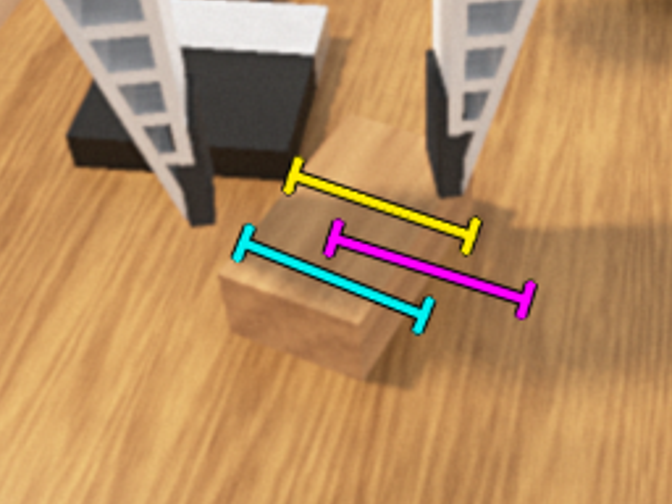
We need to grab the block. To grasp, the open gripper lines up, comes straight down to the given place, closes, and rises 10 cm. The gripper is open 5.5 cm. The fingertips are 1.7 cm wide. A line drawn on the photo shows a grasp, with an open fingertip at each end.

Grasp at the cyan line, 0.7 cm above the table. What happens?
It's held firmly, and lifts cleanly.
